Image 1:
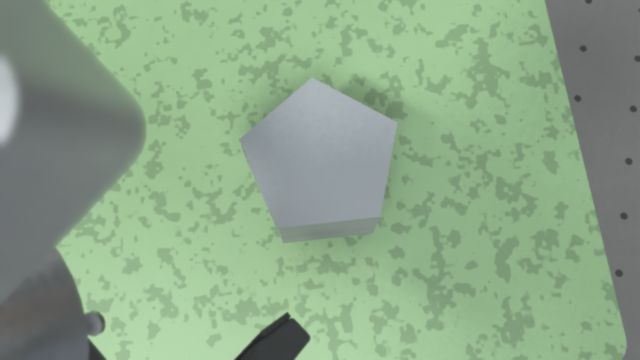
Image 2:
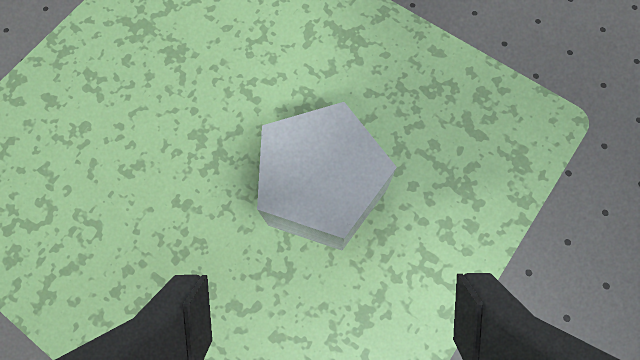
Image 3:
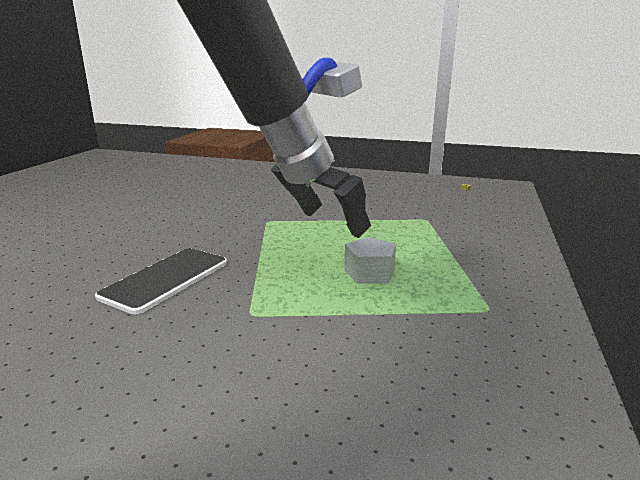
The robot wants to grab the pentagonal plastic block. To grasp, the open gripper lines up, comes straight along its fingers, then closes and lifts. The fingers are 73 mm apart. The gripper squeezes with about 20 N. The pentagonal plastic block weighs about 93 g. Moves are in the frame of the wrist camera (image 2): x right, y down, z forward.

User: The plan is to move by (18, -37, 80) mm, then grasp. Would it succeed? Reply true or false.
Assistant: false

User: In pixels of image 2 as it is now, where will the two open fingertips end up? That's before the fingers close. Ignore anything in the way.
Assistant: (289, 183) and (441, 181)

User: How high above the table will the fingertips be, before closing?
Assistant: 24 mm
